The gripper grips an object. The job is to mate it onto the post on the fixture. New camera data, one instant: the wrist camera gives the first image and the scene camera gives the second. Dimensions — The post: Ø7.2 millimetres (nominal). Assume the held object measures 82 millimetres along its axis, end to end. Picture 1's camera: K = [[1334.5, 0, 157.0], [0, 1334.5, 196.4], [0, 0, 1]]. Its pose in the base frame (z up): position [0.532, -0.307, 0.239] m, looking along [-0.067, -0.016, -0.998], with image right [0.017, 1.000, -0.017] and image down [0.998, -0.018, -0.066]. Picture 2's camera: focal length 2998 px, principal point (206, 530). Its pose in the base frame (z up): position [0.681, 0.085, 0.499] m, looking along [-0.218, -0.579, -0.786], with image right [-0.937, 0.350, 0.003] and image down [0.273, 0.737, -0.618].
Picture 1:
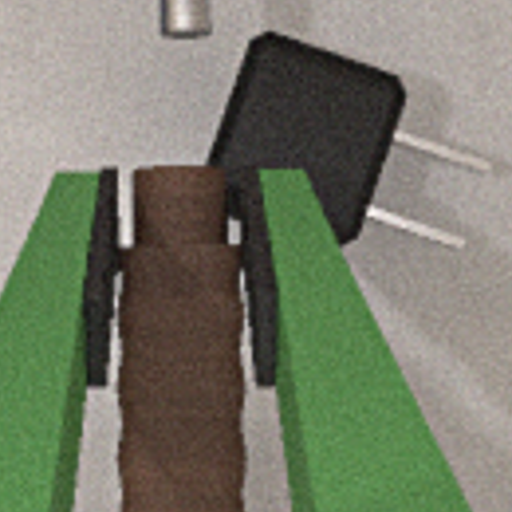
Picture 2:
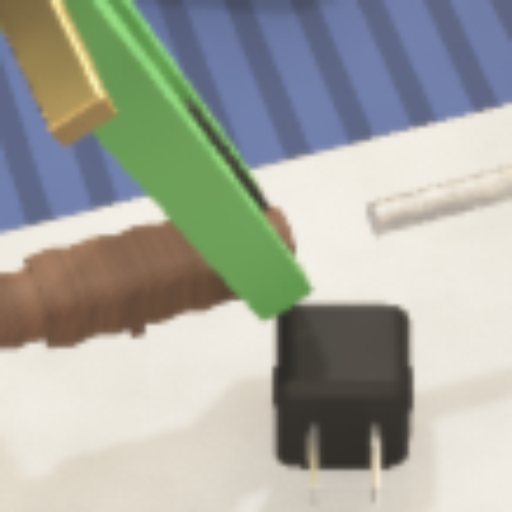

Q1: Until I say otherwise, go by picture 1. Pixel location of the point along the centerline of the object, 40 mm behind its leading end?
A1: (181, 462)

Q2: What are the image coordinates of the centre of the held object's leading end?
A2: (179, 169)

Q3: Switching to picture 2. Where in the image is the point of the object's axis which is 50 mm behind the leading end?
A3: (52, 299)

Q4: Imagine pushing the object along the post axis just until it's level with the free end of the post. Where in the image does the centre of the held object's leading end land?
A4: (370, 215)

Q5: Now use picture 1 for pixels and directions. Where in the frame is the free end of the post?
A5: (186, 34)

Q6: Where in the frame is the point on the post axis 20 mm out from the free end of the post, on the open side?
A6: (188, 177)

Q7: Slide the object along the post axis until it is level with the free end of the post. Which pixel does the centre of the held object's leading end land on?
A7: (176, 34)

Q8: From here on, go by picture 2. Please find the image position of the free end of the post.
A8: (373, 219)

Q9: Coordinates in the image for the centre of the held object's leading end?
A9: (285, 238)

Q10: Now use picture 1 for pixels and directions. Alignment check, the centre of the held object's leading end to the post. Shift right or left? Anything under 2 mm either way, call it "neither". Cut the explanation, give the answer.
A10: neither

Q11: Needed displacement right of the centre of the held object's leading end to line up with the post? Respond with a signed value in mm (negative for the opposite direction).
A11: 1
